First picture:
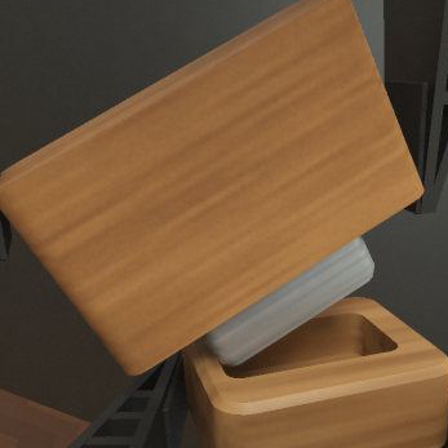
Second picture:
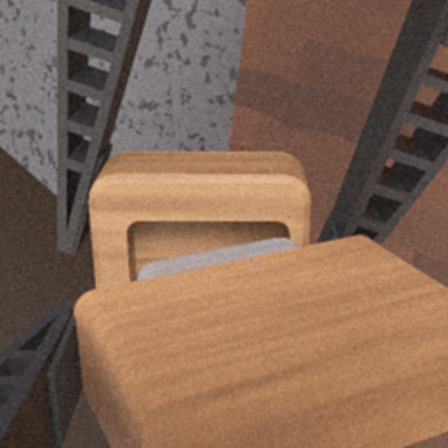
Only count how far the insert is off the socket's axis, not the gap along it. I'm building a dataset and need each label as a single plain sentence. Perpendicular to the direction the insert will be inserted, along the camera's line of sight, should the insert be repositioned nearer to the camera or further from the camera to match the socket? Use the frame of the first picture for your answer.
It should be repositioned nearer to the camera.
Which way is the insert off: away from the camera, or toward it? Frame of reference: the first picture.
away
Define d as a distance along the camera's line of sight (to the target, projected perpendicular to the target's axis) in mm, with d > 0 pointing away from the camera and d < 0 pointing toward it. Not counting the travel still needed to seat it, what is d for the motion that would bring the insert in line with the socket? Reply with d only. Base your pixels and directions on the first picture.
-1.8
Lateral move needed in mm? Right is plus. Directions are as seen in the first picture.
2.3 mm
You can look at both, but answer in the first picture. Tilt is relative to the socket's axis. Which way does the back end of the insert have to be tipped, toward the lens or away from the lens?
Away from the lens
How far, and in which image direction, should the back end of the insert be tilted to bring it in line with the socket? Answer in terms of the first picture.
25° to the right
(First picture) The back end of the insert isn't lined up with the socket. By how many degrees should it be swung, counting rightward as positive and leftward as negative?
+25°
